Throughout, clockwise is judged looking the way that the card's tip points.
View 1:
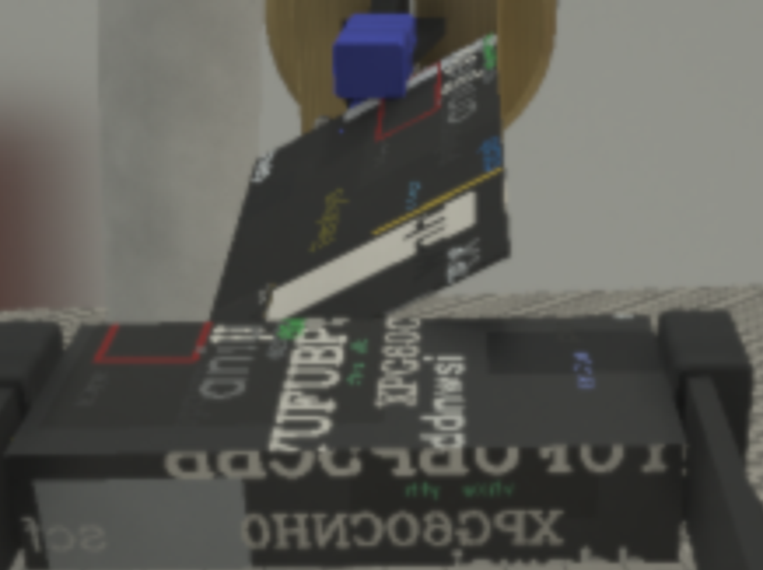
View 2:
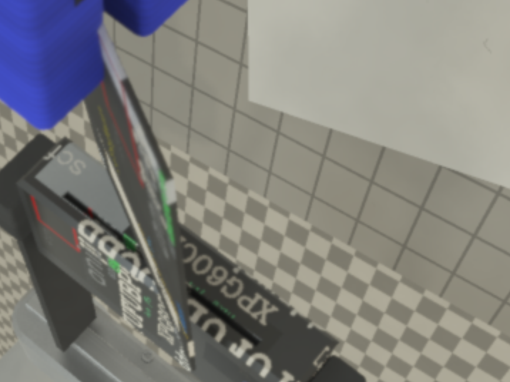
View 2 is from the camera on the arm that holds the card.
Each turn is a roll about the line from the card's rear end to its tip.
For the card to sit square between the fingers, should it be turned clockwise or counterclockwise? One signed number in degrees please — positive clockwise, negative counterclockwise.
-28

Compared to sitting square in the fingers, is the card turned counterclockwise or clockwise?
Clockwise
